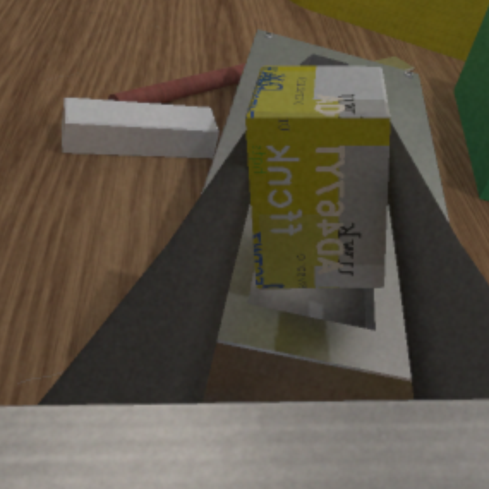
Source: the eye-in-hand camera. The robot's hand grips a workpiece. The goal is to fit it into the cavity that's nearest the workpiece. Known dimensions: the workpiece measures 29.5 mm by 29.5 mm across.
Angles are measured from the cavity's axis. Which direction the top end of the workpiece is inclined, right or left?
It is inclined to the left.

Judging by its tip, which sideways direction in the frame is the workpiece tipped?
Right

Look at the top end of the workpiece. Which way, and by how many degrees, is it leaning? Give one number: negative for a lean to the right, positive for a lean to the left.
+17°

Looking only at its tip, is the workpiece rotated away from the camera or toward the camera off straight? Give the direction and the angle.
Toward the camera, 2°

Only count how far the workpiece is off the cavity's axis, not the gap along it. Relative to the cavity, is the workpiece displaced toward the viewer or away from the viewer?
Away from the viewer

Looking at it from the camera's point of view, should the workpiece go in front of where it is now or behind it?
front

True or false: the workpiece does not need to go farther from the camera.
True
